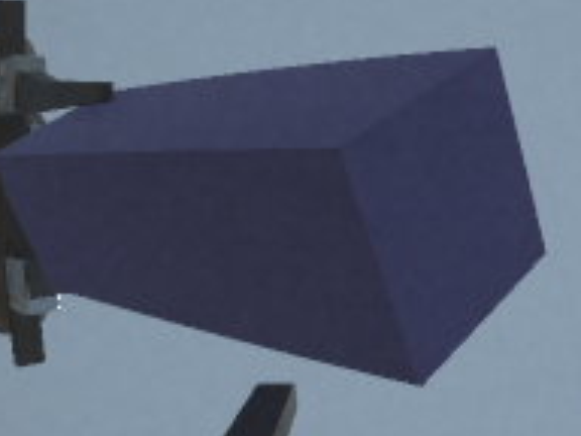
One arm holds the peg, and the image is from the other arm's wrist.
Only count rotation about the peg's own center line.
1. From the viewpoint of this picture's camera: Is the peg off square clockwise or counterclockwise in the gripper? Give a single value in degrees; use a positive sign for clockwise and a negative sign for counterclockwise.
-23
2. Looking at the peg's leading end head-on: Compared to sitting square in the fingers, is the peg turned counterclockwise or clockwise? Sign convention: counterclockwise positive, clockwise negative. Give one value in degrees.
23
